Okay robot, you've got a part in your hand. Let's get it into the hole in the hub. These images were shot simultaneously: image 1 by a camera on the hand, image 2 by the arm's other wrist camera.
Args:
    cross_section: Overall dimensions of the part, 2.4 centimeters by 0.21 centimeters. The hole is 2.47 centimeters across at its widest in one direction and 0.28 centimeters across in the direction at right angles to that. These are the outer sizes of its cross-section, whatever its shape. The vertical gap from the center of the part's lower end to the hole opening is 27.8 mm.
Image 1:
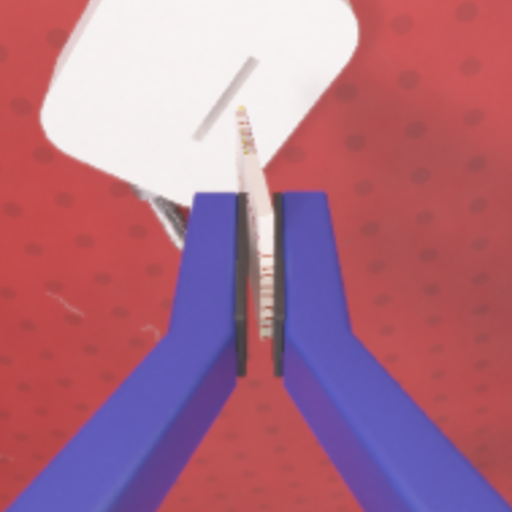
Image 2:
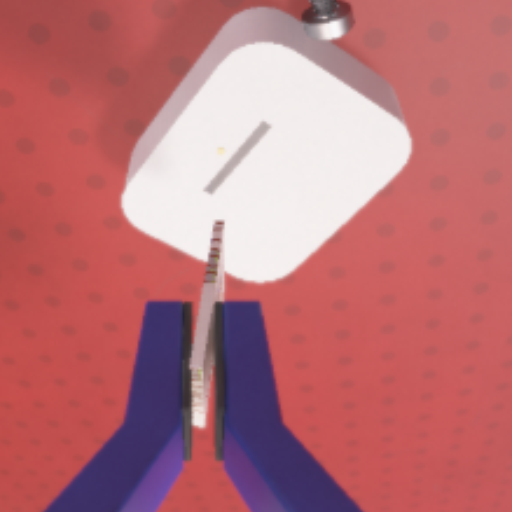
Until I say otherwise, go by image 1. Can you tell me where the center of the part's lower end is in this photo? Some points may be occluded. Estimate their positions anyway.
(241, 167)

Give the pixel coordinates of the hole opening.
(224, 100)

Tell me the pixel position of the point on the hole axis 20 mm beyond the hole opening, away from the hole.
(226, 159)

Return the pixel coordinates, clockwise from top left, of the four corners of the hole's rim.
(249, 54), (261, 60), (200, 143), (189, 138)

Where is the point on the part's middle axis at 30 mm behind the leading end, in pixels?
(265, 273)

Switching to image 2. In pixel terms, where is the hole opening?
(236, 159)

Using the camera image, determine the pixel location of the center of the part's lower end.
(219, 258)

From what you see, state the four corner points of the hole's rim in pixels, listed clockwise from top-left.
(262, 120), (272, 126), (211, 195), (202, 190)

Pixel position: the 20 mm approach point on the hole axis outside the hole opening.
(234, 217)

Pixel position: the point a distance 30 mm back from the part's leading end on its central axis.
(199, 389)

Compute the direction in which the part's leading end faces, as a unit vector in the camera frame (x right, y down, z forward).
[0.13, -0.75, 0.65]

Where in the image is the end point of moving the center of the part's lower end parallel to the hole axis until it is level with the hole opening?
(223, 172)

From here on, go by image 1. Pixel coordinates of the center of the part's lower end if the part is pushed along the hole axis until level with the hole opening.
(237, 84)

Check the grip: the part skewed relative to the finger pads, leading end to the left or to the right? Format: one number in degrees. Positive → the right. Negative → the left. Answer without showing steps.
-7.7

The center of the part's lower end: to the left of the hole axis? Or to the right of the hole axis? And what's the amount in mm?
Right, 2.8 mm

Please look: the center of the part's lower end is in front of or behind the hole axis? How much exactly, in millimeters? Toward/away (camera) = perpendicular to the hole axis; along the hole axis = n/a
In front, 4.1 mm

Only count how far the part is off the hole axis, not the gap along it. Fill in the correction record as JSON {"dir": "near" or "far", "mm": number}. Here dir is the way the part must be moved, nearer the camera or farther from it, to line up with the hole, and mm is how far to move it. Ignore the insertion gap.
{"dir": "far", "mm": 4.1}

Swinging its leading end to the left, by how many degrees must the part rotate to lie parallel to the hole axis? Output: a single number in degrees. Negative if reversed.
-4.7

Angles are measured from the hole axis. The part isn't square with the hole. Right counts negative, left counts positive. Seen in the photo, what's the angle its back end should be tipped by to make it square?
4.7°

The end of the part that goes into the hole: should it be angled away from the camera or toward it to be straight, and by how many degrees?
Toward the camera, 6.4°

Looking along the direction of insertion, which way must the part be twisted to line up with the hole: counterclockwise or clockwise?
clockwise
